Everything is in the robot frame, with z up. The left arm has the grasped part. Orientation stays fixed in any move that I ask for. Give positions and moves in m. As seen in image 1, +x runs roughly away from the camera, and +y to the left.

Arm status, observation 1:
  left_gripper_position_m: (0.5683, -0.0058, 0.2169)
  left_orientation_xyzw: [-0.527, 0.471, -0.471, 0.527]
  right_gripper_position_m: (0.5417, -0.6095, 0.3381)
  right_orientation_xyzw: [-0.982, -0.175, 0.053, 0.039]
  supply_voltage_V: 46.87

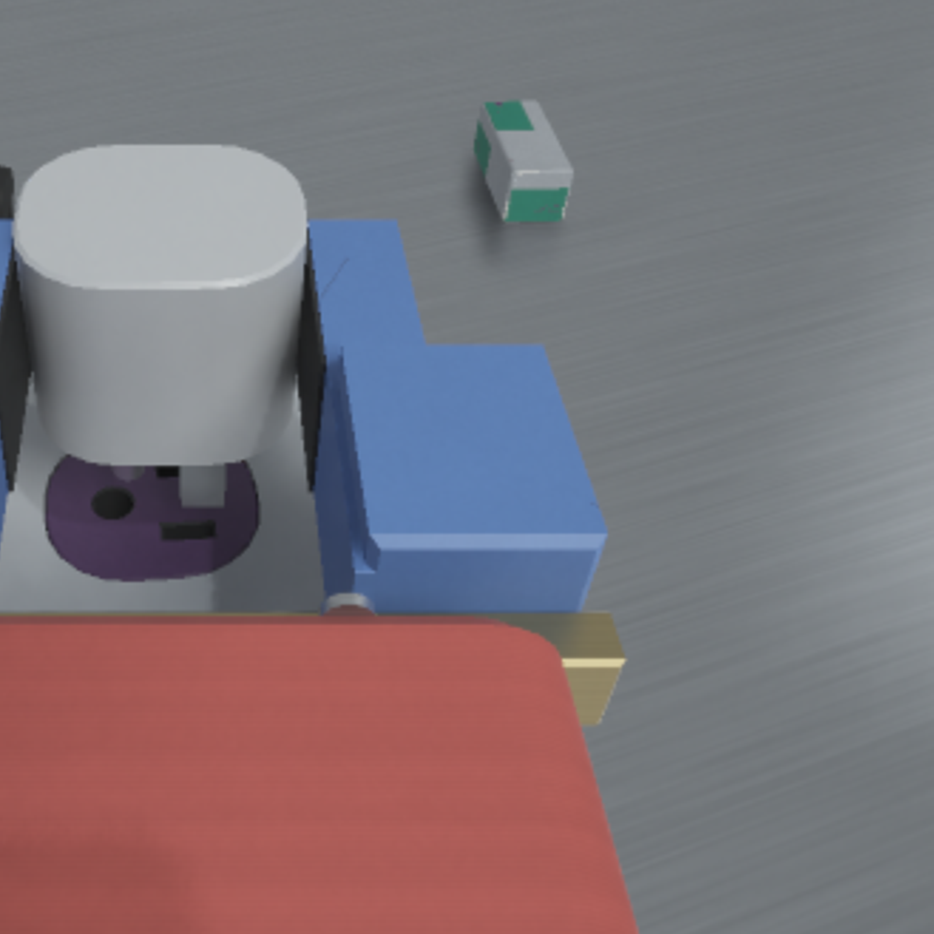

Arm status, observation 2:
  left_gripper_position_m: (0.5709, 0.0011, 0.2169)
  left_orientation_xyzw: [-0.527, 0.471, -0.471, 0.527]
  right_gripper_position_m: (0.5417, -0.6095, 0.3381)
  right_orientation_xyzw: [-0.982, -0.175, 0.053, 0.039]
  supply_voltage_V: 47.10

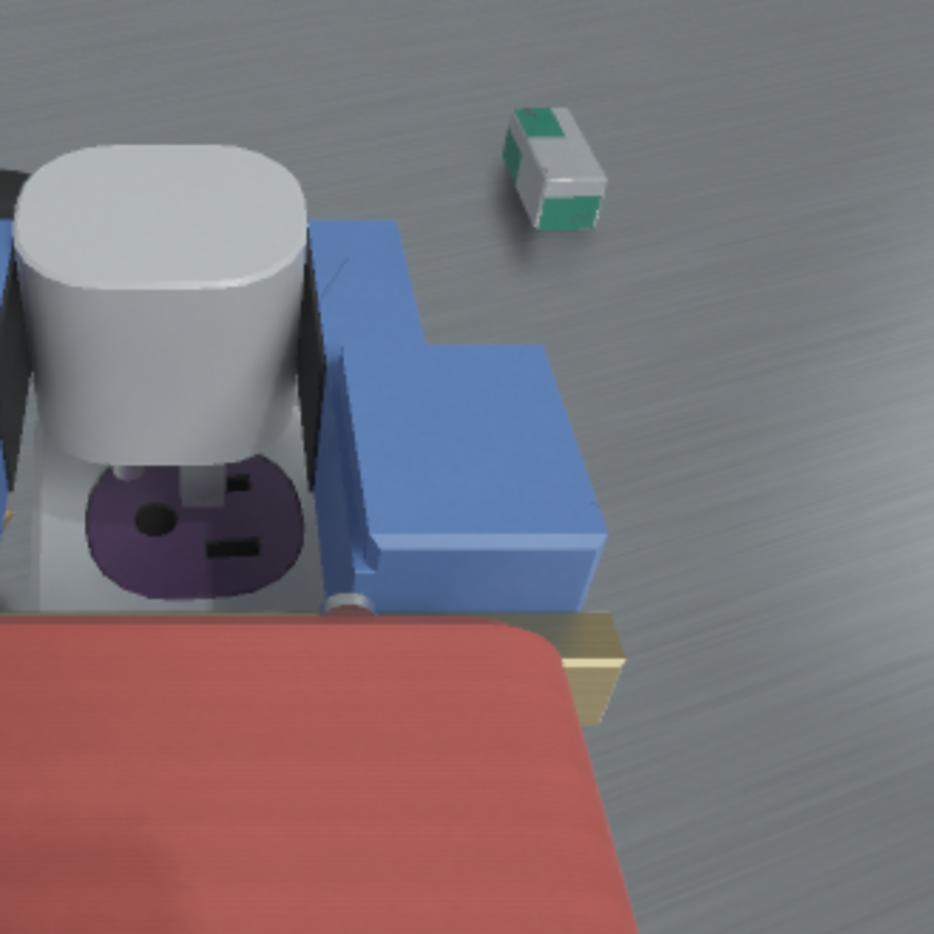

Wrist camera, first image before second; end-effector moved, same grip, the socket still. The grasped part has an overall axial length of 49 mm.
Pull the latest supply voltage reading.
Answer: 47.10 V
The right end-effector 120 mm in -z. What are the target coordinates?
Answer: (0.5417, -0.6095, 0.2181)
